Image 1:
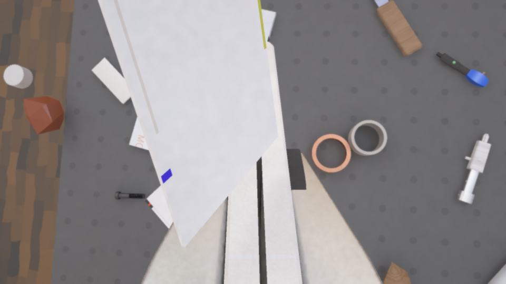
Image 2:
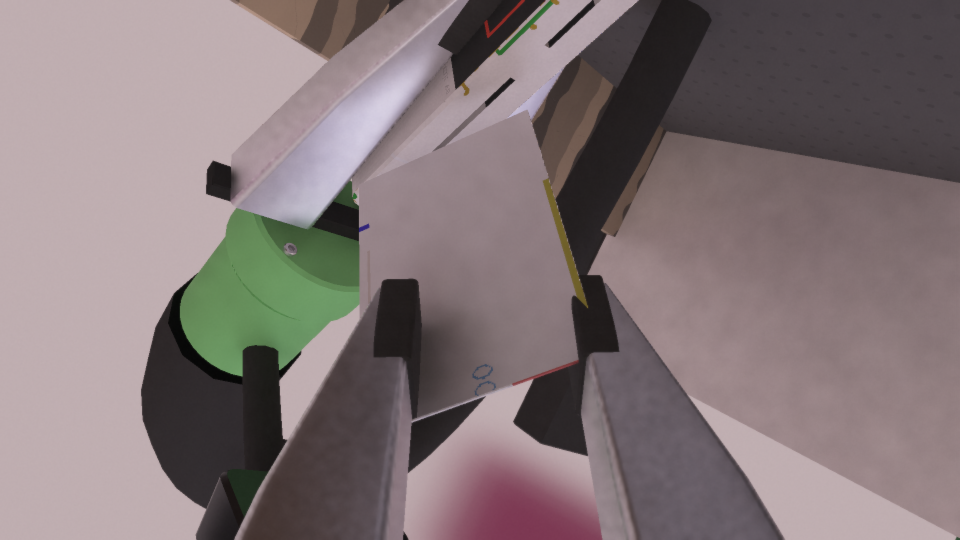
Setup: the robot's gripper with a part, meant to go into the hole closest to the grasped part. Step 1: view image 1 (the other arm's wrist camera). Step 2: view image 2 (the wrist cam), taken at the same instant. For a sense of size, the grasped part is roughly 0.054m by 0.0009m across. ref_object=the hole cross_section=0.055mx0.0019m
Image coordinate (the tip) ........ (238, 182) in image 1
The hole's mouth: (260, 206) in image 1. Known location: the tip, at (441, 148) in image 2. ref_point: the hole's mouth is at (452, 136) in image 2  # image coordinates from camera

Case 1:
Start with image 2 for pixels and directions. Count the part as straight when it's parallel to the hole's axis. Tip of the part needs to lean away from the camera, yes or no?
No
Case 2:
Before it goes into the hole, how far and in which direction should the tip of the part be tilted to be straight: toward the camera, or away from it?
14° toward the camera
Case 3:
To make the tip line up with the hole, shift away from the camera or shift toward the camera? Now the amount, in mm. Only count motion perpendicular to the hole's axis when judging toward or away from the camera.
away, 6 mm
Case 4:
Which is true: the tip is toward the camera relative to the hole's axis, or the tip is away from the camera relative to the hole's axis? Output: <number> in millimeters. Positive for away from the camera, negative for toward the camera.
-6
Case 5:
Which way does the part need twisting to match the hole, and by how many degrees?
Counterclockwise, 28°
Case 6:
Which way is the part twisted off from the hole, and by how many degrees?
Clockwise, 28°
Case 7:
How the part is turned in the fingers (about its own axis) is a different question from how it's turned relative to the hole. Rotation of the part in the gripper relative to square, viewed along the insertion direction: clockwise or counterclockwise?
Counterclockwise
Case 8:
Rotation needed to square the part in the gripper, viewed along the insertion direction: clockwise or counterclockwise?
Clockwise
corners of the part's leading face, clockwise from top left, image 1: (274, 138), (276, 138), (188, 243), (185, 243)
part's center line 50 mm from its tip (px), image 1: (201, 4)
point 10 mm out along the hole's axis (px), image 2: (455, 161)
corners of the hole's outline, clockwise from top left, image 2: (398, 183), (509, 78), (514, 81), (403, 185)
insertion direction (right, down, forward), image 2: [-0.13, -0.85, 0.50]
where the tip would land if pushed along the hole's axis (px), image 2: (438, 124)
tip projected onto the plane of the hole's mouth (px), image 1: (239, 202)
